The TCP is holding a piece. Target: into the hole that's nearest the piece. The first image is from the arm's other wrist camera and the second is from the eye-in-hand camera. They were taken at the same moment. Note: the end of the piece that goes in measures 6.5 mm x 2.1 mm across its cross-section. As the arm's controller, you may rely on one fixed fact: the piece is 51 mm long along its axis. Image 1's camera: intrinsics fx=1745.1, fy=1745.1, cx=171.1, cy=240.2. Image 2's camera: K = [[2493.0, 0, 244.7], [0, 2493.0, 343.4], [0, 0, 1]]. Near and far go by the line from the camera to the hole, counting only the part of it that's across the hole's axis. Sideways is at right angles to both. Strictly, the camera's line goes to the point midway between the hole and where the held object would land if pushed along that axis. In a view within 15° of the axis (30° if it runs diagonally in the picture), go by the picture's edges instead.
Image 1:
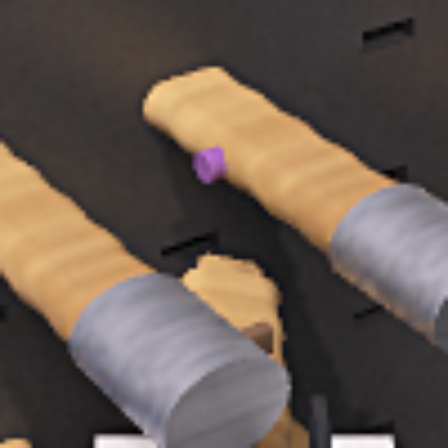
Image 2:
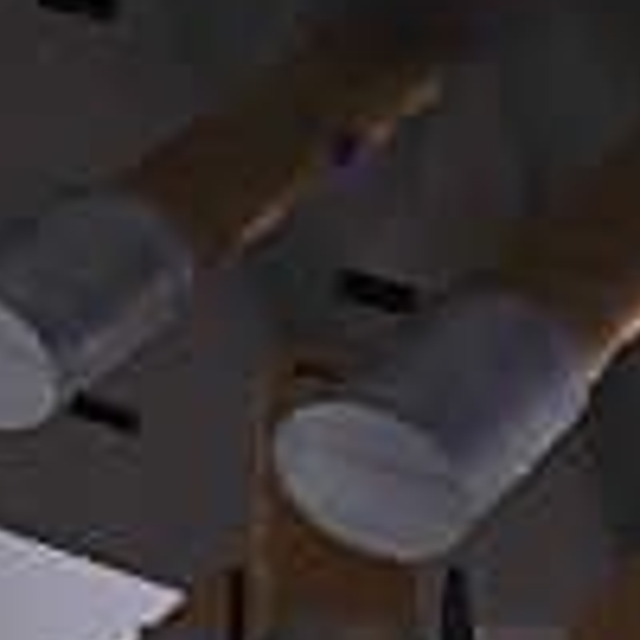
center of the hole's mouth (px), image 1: (191, 250)
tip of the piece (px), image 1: (227, 264)
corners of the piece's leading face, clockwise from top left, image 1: (206, 254), (252, 262), (248, 275), (203, 266)
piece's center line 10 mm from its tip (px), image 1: (230, 318)
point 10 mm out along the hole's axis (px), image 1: (244, 293)
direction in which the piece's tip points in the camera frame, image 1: [0.00, -0.51, 0.86]
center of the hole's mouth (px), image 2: (375, 292)
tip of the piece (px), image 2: (326, 350)
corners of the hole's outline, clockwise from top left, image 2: (332, 265), (418, 288), (418, 320), (333, 296)
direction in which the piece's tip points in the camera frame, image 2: [0.00, -0.51, 0.86]
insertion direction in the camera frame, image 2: [0.53, -0.44, 0.73]
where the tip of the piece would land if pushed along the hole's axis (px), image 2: (372, 310)
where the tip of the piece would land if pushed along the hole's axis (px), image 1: (192, 236)
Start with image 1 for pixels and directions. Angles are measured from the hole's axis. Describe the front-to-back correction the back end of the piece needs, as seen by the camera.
Leaning away from the camera
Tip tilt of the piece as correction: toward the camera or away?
As correction, the tip should be tilted 23° toward the camera.
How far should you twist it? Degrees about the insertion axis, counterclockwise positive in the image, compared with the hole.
+15
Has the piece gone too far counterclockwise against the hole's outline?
No
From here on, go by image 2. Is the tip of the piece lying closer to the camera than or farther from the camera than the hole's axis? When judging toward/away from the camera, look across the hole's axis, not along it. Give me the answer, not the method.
farther
